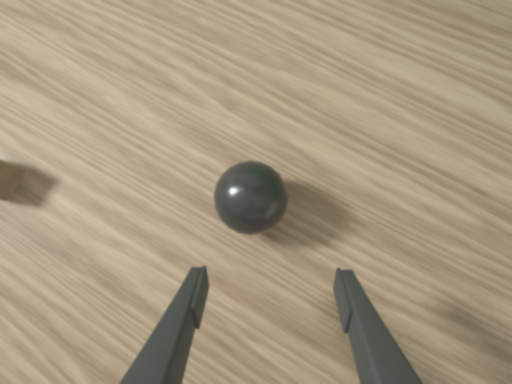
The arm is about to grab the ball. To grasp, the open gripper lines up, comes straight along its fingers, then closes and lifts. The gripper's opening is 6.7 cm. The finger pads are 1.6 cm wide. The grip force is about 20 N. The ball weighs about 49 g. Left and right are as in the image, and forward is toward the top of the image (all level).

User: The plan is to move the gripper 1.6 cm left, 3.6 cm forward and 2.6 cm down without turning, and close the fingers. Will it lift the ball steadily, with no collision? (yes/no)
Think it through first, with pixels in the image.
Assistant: Open fingertips: (195, 216) and (296, 217)
Their height above the table: 4.1 cm
Way in: clear.
The fingers overlap it by 0.5 cm from their tips.
They meet a corner or a slope.
That's too steep for friction to hold.
Answer: no
